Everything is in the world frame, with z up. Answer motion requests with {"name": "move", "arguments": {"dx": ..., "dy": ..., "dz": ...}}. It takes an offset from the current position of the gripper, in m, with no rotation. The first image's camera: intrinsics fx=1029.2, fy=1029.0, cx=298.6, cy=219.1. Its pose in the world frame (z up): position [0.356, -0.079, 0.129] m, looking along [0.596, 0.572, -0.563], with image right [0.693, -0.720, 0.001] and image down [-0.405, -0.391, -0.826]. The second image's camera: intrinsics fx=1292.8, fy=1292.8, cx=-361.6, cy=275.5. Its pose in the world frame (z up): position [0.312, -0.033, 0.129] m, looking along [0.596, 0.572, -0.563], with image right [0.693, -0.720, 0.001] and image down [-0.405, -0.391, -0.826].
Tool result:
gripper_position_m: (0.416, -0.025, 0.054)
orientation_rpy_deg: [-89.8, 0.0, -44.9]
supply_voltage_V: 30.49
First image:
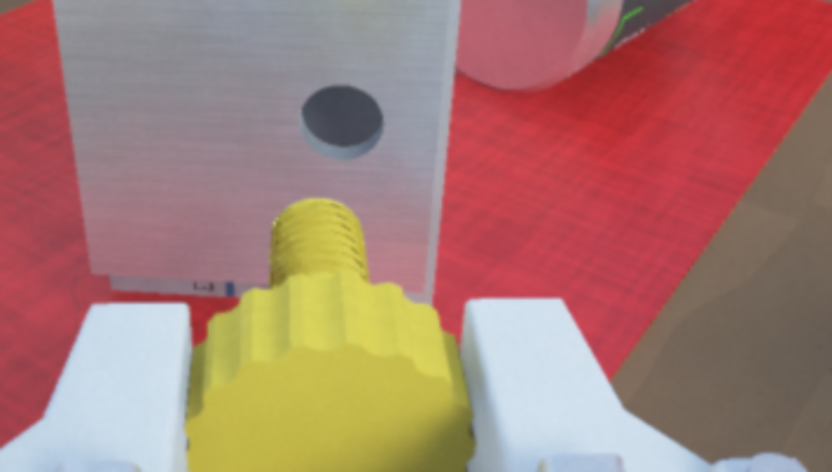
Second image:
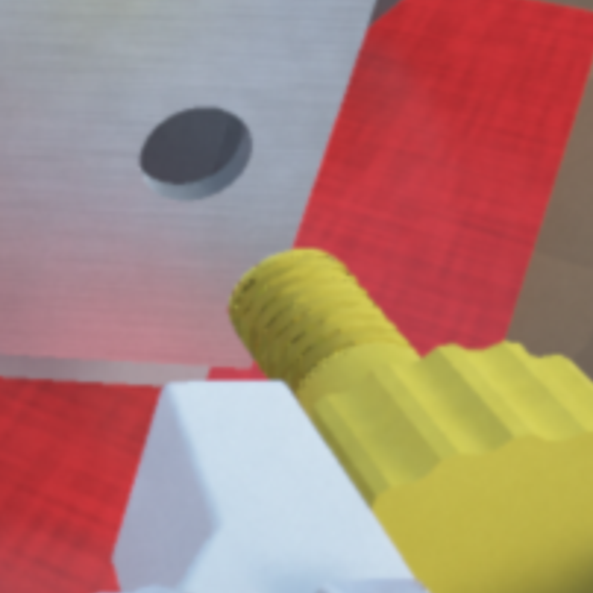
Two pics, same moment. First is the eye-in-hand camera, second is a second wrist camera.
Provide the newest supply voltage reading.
30.49 V

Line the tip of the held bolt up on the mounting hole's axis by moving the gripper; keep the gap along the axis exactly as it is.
{"name": "move", "arguments": {"dx": 0.001, "dy": -0.001, "dz": -0.004}}
